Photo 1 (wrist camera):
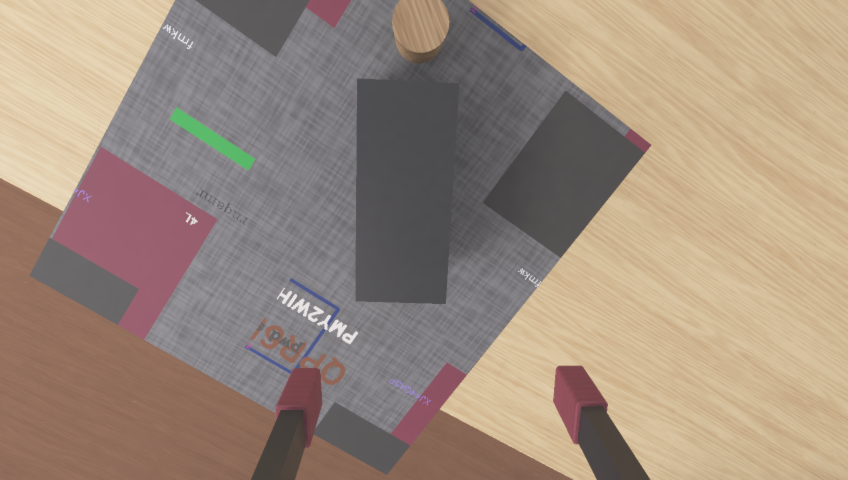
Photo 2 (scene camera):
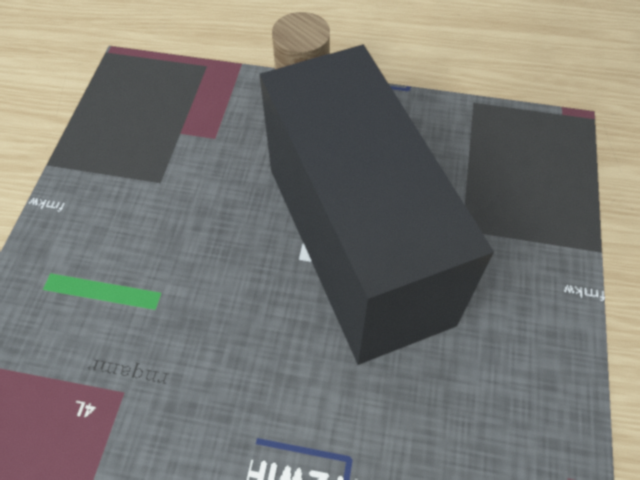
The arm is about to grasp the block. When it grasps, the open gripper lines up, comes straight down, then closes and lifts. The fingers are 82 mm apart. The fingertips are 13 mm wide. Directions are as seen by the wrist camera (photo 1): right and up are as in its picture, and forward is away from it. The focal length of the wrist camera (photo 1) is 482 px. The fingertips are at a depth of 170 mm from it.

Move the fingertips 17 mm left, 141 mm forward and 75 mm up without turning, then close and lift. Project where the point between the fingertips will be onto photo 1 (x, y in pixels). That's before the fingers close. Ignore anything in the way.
(405, 203)

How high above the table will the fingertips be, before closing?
54 mm

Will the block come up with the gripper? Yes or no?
Yes

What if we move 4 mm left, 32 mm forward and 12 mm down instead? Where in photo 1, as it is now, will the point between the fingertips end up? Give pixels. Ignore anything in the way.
(426, 391)

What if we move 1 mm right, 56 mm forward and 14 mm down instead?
(436, 378)
